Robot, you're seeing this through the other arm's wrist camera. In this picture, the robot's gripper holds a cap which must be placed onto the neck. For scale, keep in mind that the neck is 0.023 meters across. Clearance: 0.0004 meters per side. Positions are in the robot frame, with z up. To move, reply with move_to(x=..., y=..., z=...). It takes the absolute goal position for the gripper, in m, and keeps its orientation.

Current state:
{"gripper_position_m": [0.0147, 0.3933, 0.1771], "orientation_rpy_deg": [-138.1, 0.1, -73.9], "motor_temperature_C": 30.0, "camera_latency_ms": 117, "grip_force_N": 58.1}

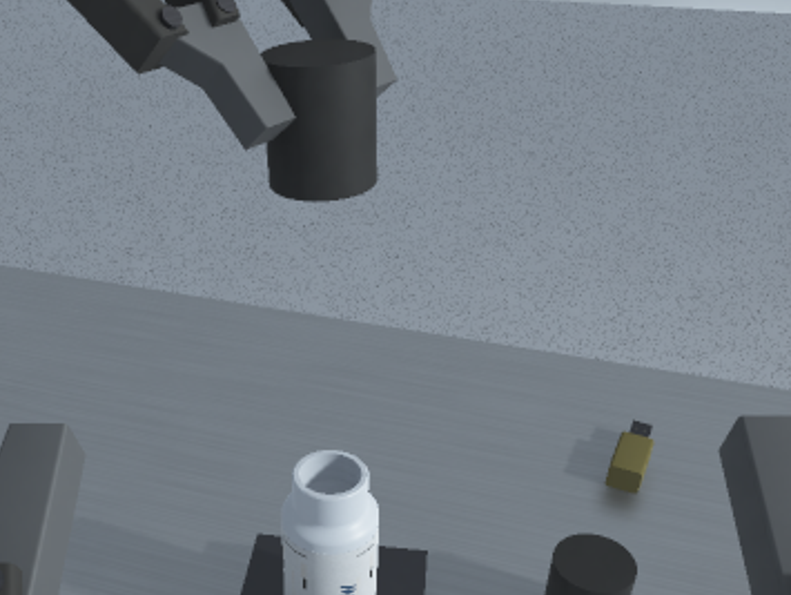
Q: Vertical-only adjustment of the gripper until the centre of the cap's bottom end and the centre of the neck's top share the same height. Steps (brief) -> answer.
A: Now at [0.0147, 0.3933, 0.1771]
Move by [0.0000, 0.0000, -0.0884]
x: 0.0147 + 0.0000 = 0.0147
y: 0.3933 + 0.0000 = 0.3933
z: 0.1771 - 0.0884 = 0.0887
Final answer: move_to(x=0.0147, y=0.3933, z=0.0887)
